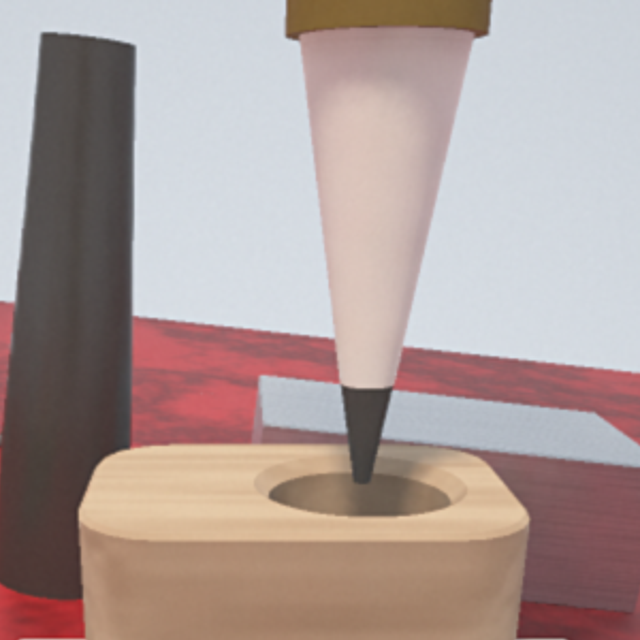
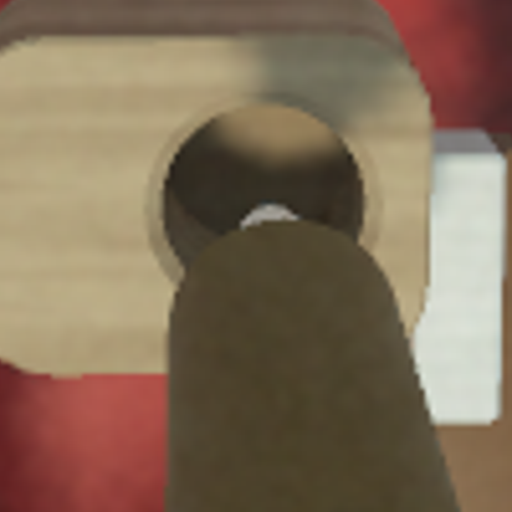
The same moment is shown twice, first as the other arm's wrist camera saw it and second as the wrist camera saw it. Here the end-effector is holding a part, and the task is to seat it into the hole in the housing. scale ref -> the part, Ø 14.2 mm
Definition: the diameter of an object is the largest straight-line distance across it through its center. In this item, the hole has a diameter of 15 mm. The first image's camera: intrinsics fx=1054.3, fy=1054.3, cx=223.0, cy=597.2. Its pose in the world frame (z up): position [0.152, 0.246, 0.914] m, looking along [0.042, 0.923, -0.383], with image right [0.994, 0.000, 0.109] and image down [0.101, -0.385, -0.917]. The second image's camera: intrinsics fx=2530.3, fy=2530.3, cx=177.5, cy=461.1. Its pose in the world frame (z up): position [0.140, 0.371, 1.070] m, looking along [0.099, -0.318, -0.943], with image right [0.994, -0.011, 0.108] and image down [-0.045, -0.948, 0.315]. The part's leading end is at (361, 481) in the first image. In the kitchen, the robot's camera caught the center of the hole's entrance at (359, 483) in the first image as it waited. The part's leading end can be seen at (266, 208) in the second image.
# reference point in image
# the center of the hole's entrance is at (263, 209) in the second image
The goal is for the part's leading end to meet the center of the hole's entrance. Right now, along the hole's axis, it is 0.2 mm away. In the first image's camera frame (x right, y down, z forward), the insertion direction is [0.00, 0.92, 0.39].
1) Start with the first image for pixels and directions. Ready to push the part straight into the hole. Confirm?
Yes. It's lined up and straight, so push it straight in.
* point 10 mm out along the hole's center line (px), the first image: (365, 361)
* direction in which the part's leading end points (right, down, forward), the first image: [0.00, 0.92, 0.39]
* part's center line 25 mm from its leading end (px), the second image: (279, 299)
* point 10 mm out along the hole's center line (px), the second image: (268, 242)
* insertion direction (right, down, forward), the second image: [0.00, -0.33, 0.95]
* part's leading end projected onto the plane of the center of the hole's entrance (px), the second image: (266, 208)
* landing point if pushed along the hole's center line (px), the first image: (361, 483)
